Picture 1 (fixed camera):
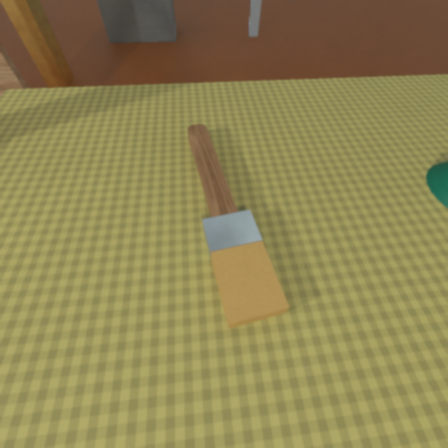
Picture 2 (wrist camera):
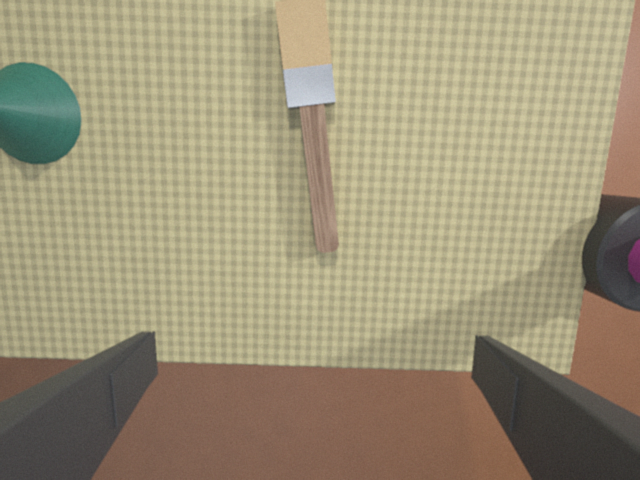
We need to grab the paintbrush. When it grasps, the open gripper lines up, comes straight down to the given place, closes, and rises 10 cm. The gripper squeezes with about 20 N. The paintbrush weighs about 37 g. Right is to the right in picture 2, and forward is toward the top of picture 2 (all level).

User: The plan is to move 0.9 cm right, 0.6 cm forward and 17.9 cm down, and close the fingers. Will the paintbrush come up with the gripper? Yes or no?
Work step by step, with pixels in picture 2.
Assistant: Open fingertips: (260, 238) and (394, 240)
Their height above the table: 0.3 cm
Way in: clear.
The fingers overlap it by 0.9 cm from their tips.
Width at the pads: 1.8 cm
Once gripped, the pads press on it head-on.
Weight: about 37 g
Center of mass: (312, 115), 9.6 cm horizontally from the middle of where it's gripped
The pads can hold that.
Answer: Yes

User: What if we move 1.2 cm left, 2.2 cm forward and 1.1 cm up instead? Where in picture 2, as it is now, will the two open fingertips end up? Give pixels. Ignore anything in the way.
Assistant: (96, 301) and (455, 306)

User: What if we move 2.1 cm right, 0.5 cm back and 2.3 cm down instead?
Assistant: (234, 337) and (500, 340)

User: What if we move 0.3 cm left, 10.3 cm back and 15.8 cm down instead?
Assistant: (246, 376) and (380, 378)

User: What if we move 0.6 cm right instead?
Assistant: (174, 352) and (490, 356)
